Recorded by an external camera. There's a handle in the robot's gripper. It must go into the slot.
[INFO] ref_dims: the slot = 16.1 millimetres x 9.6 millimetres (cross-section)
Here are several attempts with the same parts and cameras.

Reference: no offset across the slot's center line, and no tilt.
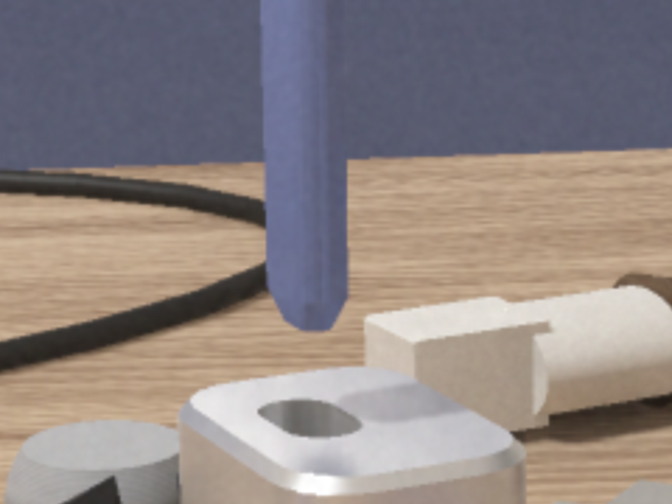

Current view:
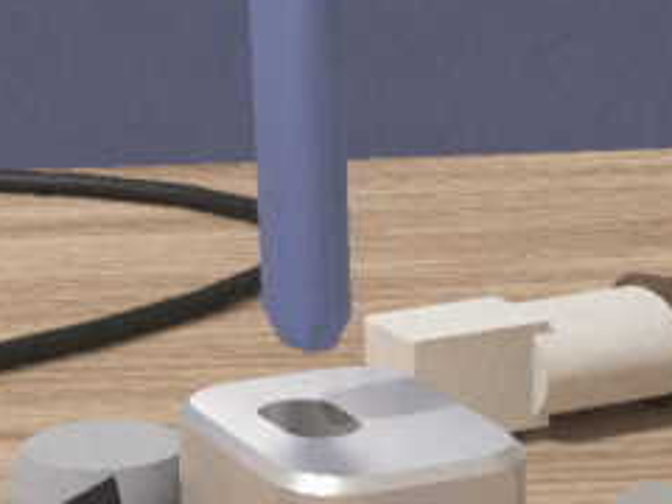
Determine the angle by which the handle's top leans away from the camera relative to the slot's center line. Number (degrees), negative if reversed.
2
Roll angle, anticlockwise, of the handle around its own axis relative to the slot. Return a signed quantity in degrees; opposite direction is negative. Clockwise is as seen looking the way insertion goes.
10
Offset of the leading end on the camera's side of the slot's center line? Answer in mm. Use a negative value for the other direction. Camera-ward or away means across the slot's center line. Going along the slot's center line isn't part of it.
-1.9
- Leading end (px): x=307, y=345
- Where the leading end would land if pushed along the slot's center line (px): x=309, y=413

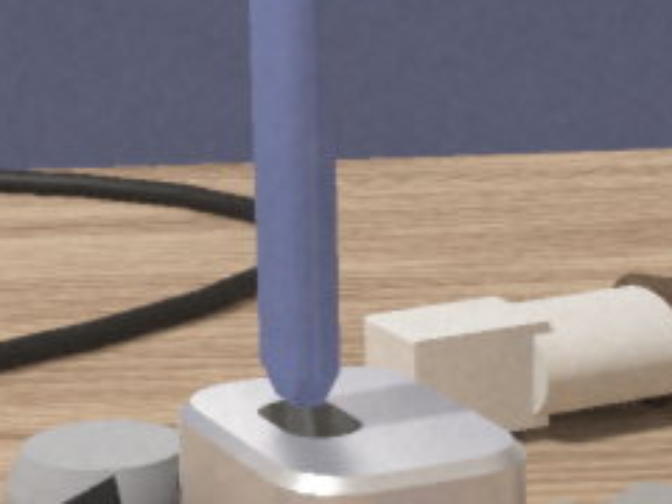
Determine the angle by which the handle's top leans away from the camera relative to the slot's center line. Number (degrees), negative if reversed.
0
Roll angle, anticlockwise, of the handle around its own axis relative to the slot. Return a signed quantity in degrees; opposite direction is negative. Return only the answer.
0
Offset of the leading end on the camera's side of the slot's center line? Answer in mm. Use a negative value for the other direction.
0.6
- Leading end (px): x=300, y=397
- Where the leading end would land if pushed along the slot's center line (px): x=300, y=419

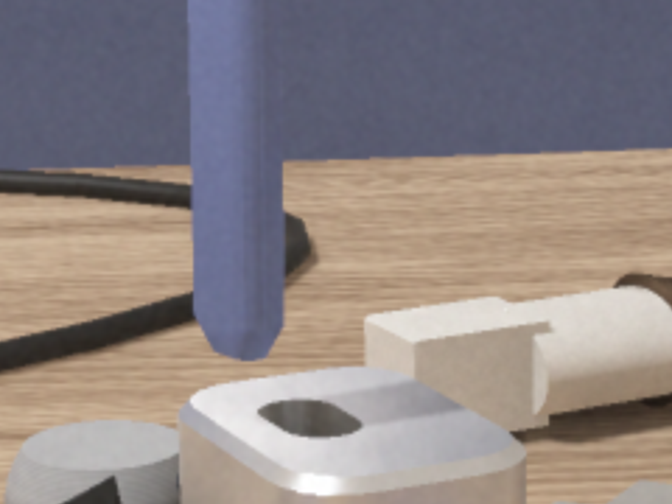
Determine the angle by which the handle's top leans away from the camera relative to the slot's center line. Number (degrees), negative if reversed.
1
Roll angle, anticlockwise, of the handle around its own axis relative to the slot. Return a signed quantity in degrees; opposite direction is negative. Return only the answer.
11
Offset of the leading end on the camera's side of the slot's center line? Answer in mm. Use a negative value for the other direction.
3.4
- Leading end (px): x=239, y=352
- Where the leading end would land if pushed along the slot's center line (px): x=241, y=428

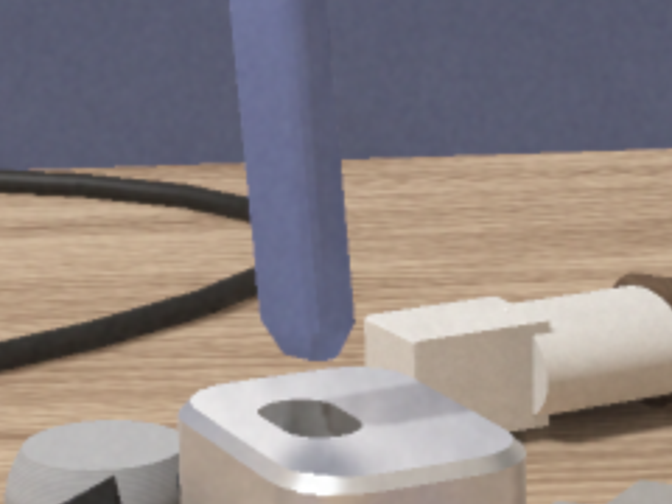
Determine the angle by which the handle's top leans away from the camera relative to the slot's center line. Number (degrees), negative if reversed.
-1
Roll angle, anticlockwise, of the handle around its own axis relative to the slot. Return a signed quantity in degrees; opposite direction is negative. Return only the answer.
17
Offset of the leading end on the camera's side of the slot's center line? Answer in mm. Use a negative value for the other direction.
0.5
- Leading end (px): x=310, y=353
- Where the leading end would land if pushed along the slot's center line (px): x=311, y=419

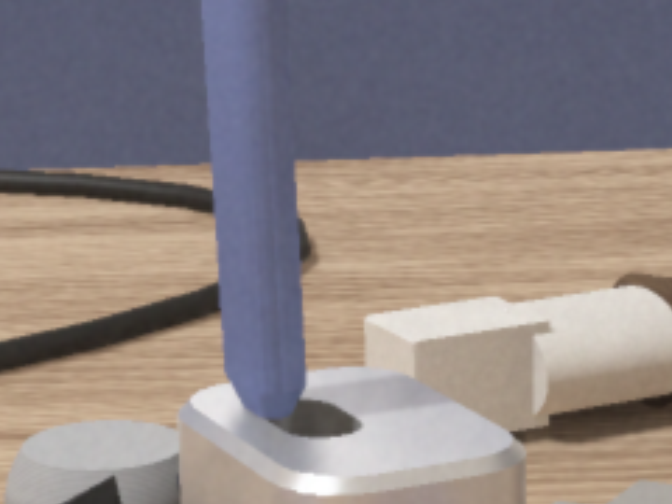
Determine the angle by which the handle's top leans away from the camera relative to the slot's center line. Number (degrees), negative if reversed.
-3
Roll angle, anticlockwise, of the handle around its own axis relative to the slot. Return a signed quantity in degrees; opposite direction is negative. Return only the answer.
3
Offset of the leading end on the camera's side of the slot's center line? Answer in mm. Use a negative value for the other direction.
-3.1
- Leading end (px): x=267, y=408
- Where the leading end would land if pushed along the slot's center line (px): x=267, y=411

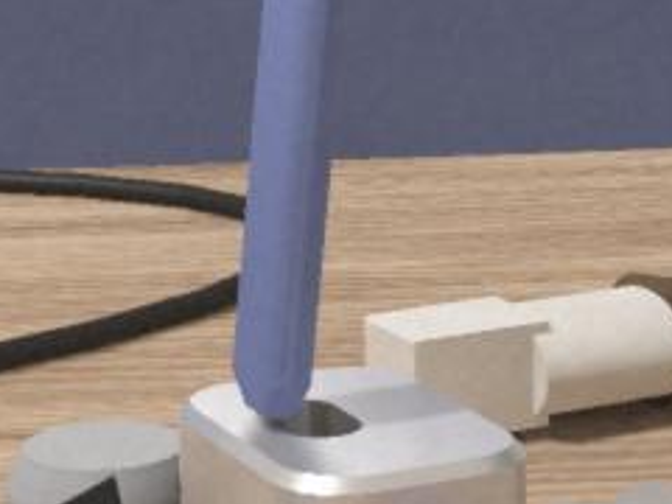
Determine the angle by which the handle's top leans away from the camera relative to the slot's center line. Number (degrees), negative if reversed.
3
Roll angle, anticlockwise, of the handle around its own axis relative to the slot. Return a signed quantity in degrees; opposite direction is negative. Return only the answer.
-2
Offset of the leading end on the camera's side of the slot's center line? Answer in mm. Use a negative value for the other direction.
2.1
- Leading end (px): x=268, y=409
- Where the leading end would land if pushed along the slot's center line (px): x=268, y=424
